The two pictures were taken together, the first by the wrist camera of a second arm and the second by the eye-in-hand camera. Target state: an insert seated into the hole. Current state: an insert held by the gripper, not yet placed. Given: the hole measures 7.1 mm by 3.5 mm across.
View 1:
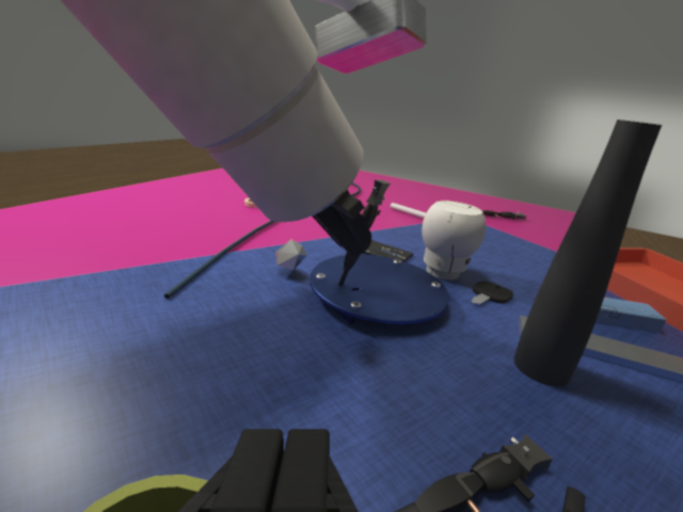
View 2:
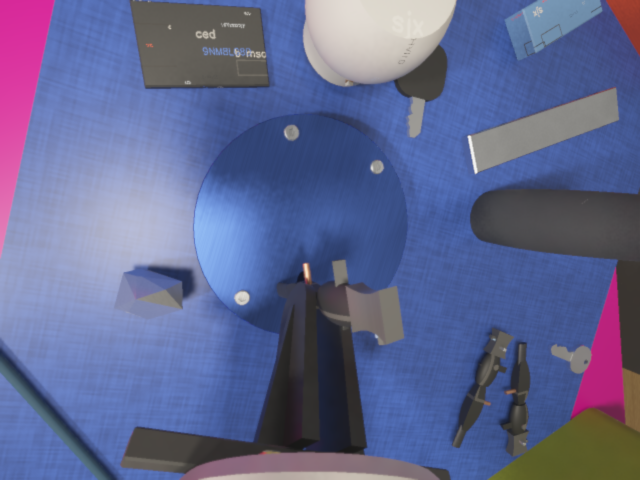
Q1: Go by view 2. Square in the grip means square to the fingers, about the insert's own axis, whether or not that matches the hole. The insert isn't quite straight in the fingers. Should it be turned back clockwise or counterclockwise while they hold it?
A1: It should be turned back clockwise, 28 degrees.

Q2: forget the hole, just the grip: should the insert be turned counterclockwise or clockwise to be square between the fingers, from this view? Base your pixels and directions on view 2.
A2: clockwise

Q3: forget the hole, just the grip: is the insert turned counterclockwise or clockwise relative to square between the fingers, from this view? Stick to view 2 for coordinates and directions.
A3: counterclockwise

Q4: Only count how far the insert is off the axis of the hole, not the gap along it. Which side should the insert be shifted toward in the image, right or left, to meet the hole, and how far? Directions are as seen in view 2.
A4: Right, 10 mm

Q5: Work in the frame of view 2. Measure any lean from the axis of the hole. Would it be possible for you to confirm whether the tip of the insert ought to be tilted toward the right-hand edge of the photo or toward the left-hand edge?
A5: It ought to be tilted toward the right-hand edge.

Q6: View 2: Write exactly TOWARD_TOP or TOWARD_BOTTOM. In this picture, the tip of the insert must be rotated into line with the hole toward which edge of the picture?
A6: TOWARD_TOP

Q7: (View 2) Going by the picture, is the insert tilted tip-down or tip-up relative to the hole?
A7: tip-down

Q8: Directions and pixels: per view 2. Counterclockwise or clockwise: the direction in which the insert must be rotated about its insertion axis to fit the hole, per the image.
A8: clockwise

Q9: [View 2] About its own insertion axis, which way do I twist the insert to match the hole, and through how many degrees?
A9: Clockwise, through 23 degrees.

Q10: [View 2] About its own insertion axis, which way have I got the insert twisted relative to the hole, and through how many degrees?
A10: Counterclockwise, through 23 degrees.

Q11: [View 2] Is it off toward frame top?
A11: No

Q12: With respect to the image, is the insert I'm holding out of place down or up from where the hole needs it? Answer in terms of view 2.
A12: down
